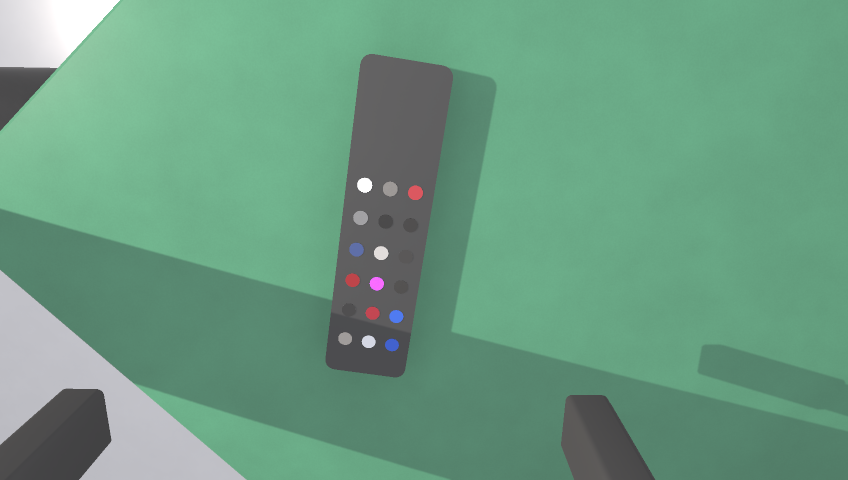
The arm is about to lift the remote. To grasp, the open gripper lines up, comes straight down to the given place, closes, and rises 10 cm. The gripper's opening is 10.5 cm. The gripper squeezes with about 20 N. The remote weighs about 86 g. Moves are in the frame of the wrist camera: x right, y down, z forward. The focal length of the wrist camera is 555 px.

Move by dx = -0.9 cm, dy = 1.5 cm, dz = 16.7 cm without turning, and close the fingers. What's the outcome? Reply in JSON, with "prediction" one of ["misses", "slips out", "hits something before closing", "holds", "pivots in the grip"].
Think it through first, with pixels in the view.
Open fingertips: (269, 344) and (467, 347)
Their height above the table: 0.6 cm
Way in: clear.
The fingers overlap it by 1.1 cm from their tips.
Width at the pads: 4.2 cm
Once gripped, the pads press on it head-on.
Weight: about 86 g
Center of mass: (385, 225), 6.7 cm horizontally from the middle of where it's gripped
The pads can hold that.
Answer: {"prediction": "holds"}
